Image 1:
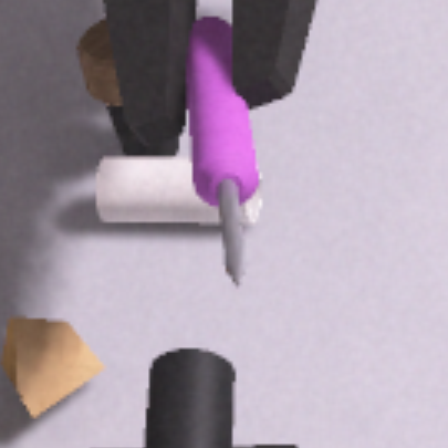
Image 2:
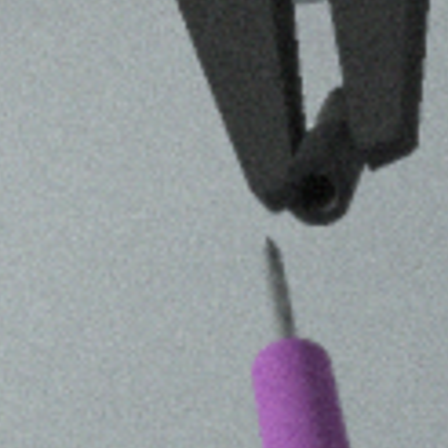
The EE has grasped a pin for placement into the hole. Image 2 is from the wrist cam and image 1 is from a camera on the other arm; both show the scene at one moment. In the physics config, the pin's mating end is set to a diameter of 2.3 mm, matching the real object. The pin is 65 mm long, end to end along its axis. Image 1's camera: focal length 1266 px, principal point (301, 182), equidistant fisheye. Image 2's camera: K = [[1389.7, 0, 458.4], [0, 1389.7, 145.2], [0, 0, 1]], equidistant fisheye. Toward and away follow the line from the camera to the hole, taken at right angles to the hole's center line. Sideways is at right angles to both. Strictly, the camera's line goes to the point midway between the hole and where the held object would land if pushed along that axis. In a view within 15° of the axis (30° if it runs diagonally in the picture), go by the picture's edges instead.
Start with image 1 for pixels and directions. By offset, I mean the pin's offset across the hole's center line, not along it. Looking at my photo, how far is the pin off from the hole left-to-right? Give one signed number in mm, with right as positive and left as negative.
+4.1 mm
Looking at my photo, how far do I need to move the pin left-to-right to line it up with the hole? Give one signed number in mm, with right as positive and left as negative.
-4.1 mm
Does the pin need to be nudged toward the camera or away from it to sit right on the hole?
Away from it
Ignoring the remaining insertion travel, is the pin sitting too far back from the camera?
No.
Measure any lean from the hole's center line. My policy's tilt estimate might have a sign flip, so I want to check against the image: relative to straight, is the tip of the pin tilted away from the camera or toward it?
The tip is tilted toward the camera.
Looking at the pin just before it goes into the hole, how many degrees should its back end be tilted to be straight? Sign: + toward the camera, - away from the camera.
+19.8°
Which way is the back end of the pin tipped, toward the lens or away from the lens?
Away from the lens
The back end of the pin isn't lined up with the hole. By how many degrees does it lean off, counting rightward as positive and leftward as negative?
-4.6°
